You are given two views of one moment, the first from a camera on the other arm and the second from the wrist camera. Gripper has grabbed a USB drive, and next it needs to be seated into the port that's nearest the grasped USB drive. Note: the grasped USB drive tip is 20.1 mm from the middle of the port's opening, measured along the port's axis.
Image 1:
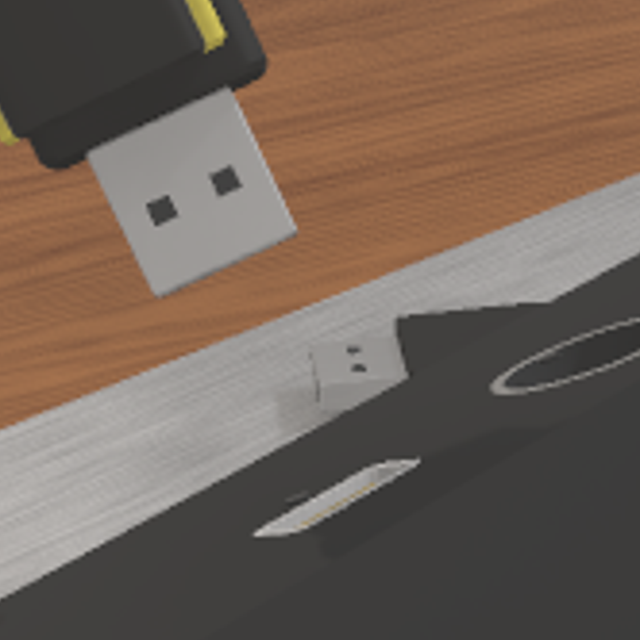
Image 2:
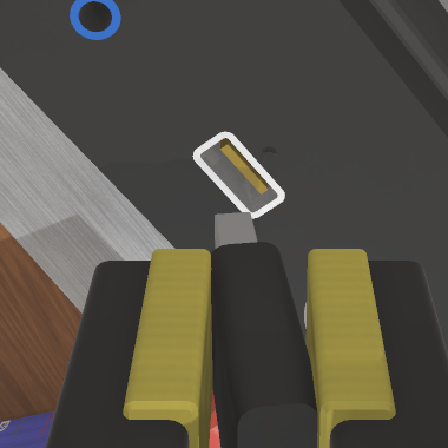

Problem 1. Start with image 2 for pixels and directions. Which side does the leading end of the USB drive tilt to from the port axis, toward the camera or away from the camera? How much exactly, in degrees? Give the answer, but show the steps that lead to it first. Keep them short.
If it were straight, the USB drive would be seen about 36° from end-on
It's seen about 33° from end-on
Its back end leans 36 - 33 = 3° toward the camera, so its leading end points away from the camera
Answer: 3° away
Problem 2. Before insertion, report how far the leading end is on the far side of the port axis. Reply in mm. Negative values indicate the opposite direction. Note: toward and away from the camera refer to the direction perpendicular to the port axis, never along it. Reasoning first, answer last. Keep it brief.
Image 2: leading end at [233, 254], port at [239, 175]
Image 1: leading end at [228, 266], port at [338, 497]
Let g be the gap along the axis, d the offset away from image 2's camera, and s the offset to the right in image 2
s ≈ -0.5 mm
In image 2 it looks 9.7 mm out along the axis: 0.53 g + 0.85 d = 9.7
In image 1 it looks 19.6 mm out along the axis: 0.98 g - 0.01 d + 0.2 s = 19.6
Solving: g = 20.1 mm, d = -1.1 mm
Answer: -1.1
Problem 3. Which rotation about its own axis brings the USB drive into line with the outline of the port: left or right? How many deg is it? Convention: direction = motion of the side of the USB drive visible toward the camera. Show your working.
Across its leading end, its midline runs from [215, 255] to [250, 252]
Matched to the port, that would run from [218, 264] to [247, 243]
So it's rolled about 37° right
Answer: 37° left
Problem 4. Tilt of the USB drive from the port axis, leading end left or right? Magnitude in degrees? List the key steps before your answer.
Leading end at [233, 254]
30 mm back along its center line: [266, 424]
If it were straight, that would be at [226, 442]
The difference has a component of 39.7 px right
At about 10.31 px/mm, that's 39.7 / 10.31 = 3.9 mm
Its back end leans asin(3.9 / 30) = 7° that way, so its leading end points left
Answer: 7° left
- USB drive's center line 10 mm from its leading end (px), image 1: [170, 145]
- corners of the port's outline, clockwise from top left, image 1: [262, 531], [373, 468], [412, 464], [300, 528]
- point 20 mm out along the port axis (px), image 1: [243, 261]
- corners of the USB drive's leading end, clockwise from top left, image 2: [214, 213], [250, 210], [251, 293], [215, 296]
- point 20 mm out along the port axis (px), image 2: [237, 261]
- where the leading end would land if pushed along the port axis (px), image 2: [236, 168]
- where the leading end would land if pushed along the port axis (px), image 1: [324, 504]
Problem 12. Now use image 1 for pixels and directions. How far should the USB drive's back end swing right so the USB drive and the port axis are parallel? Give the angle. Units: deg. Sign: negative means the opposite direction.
+4
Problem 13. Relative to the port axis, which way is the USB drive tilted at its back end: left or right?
left
